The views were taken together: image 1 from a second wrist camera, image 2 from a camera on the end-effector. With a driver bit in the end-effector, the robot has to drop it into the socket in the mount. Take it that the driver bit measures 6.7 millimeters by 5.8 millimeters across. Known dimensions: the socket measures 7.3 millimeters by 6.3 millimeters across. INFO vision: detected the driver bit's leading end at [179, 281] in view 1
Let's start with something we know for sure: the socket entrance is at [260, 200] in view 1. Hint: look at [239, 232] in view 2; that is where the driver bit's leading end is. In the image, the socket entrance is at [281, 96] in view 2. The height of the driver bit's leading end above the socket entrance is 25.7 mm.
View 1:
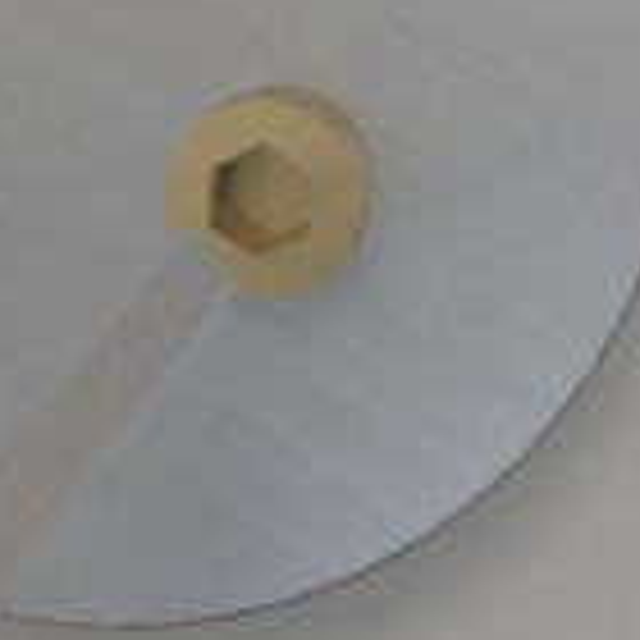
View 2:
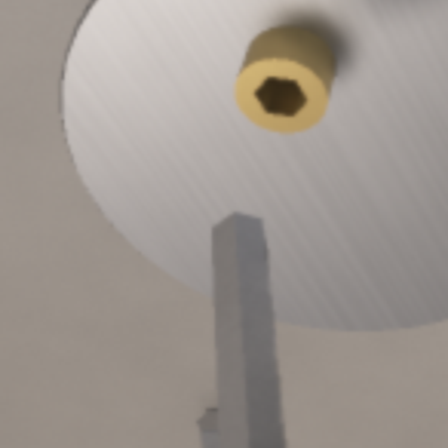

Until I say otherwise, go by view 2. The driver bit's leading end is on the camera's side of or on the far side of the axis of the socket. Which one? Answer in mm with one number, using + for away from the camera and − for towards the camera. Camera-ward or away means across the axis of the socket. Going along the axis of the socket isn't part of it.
0
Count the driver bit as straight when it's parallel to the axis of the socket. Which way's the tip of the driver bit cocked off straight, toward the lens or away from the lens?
Away
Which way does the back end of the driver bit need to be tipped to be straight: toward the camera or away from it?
The back end needs to be tipped away from the camera.
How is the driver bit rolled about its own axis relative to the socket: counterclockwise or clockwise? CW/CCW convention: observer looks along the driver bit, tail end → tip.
Clockwise
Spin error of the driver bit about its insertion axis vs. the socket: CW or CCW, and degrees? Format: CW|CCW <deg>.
CW 18
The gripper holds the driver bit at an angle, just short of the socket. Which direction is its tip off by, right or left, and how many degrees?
Left, 12 degrees
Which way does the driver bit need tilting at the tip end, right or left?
Right
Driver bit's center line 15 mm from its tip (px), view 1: [71, 410]
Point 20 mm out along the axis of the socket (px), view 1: [198, 262]
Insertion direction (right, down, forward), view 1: [0.15, 0.02, 0.99]
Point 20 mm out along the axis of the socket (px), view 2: [250, 199]
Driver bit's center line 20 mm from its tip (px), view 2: [247, 351]
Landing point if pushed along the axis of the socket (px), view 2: [280, 96]
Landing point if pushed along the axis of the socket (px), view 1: [262, 199]
